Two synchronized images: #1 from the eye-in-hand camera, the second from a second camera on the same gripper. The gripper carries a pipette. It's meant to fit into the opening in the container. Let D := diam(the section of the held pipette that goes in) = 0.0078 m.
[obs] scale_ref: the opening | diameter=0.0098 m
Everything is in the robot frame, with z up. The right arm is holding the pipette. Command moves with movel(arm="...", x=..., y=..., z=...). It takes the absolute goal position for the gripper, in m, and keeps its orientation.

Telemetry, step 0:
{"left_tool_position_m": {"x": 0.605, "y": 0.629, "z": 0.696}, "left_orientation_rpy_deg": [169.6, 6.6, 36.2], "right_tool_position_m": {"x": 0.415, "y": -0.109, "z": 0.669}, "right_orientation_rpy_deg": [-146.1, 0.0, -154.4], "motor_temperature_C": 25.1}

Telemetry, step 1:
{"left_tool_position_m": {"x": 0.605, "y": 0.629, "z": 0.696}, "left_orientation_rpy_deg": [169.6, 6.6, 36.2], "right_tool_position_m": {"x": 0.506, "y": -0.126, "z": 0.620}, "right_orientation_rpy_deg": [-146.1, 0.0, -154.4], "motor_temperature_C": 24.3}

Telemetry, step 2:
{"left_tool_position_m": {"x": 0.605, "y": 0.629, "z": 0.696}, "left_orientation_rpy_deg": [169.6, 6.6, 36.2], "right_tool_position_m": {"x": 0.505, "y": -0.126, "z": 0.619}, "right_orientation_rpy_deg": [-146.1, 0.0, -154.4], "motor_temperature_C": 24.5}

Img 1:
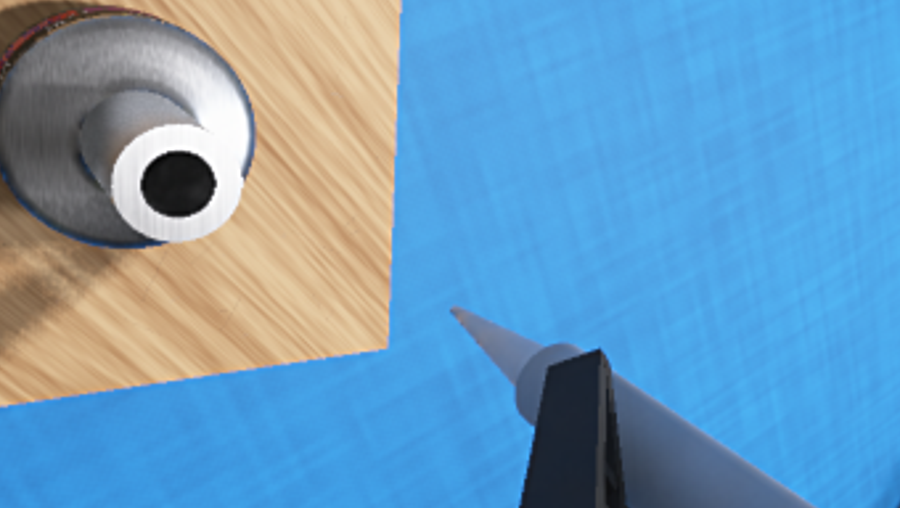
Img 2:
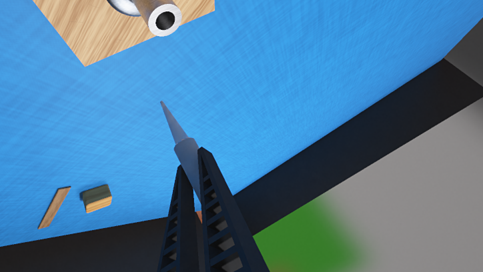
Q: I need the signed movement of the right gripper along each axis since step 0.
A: {"x": 0.090, "y": -0.017, "z": -0.050}

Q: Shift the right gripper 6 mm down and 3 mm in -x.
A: movel(arm="right", x=0.502, y=-0.126, z=0.613)
